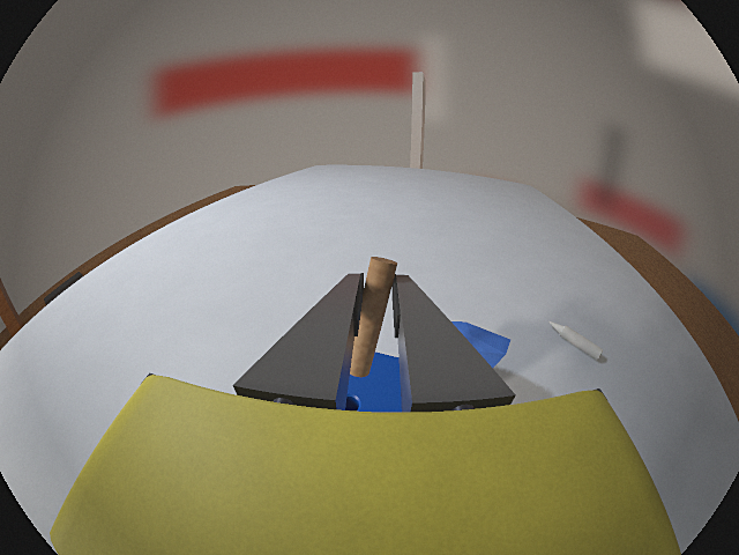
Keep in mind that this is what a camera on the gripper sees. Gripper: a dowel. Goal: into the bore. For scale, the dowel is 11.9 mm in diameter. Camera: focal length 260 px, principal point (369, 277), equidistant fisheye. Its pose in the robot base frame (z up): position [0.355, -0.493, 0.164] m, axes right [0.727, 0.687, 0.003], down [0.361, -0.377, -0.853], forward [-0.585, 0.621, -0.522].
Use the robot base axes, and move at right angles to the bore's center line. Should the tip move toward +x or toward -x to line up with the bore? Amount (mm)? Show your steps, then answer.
Move to the right ≈ -6.5 mm, along [0.65, 0.76, 0.00]
Move away from the viewer ≈ -2.1 mm, along [-0.76, 0.65, 0.00]
x: -6.5 × 0.65 + -2.1 × -0.76 = -2.6 mm
Answer: -x, 2.6 mm

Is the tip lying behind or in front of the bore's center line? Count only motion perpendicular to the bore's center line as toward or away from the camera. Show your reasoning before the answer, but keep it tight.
Tip at (357, 370), bore at (348, 404)
Gap along the axis ≈ 29.7 mm
Pushed straight in, it lands at (359, 400)
Its miss has a component of 2.9 px away from the viewer
Scale that way ≈ 1.41 px/mm
Offset = 2.9 / 1.41 = 2.1 mm
Answer: Behind

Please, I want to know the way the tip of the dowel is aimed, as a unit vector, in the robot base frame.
[0.05, -0.36, -0.93]

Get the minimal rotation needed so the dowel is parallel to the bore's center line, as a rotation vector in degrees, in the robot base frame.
[21, 3, 0]

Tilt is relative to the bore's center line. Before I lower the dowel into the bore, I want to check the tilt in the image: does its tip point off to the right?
No

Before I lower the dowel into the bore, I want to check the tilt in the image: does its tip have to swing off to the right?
Yes

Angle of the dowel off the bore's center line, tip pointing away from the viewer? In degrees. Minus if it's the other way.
-17
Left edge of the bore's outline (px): (338, 404)
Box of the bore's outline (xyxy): [338, 395, 359, 413]
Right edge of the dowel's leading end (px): (369, 371)
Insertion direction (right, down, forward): [0.00, 0.85, 0.52]
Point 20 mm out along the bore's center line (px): (346, 385)
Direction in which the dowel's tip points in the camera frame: [-0.21, 0.95, 0.23]
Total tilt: 22 degrees
